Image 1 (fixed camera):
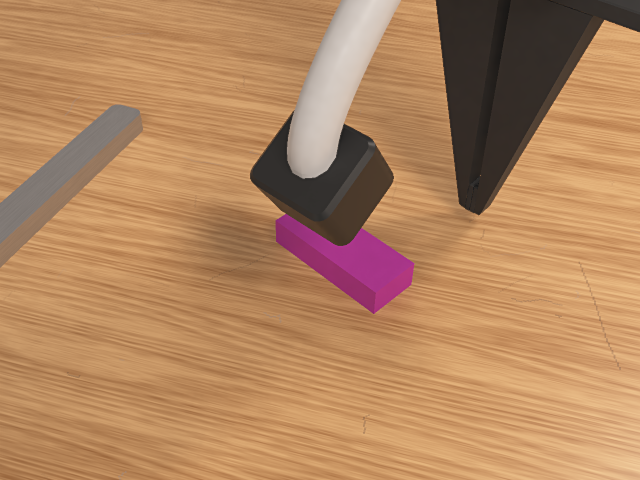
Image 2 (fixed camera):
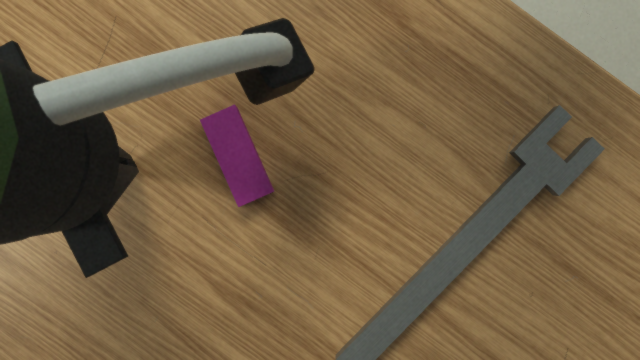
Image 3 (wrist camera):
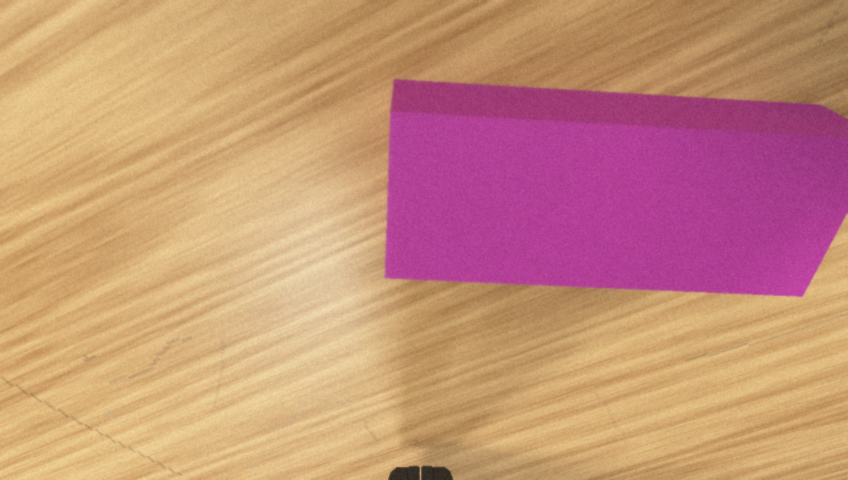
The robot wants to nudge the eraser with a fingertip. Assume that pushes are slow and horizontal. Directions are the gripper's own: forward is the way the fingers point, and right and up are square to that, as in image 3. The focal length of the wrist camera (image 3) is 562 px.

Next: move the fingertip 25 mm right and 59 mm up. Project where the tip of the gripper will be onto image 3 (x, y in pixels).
(611, 195)

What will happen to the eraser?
It slides along with almost no turn.
